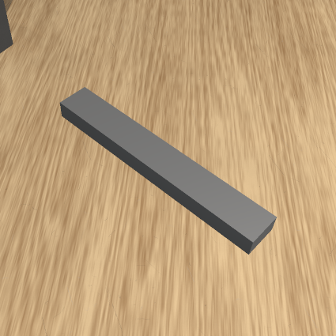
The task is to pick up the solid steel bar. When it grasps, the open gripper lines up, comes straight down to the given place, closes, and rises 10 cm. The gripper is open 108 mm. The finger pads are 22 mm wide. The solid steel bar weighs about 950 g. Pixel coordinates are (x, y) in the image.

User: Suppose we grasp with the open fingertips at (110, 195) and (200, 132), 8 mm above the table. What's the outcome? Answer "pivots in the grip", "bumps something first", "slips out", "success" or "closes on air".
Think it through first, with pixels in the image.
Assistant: Way in: clear.
The fingers overlap it by 10 mm from their tips.
Width at the pads: 32 mm
Once gripped, the pads press on it head-on.
Weight: about 950 g
Center of mass: (156, 160), 2 mm horizontally from the middle of where it's gripped
The pads can hold that.
Answer: success
